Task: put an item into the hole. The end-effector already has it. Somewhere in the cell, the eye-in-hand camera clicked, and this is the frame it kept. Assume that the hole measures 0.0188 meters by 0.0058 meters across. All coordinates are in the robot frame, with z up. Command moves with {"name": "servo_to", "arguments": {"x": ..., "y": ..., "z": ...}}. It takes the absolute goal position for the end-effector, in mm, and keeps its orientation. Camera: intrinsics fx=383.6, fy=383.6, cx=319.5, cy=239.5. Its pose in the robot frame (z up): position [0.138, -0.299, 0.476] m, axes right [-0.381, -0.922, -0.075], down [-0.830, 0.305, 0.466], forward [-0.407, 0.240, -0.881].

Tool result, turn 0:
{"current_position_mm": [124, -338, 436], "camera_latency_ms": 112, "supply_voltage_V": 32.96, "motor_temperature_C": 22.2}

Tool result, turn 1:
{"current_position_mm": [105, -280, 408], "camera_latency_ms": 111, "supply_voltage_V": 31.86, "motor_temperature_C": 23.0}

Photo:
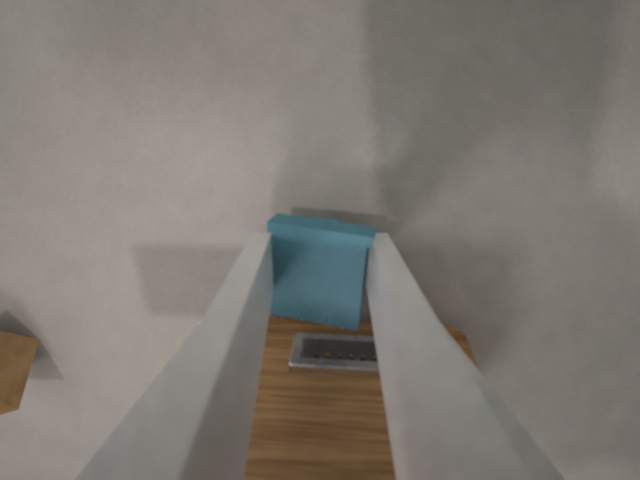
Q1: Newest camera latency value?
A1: 111 ms
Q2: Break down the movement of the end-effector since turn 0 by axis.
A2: [-19, 58, -28]
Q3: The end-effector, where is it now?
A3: [105, -280, 408]
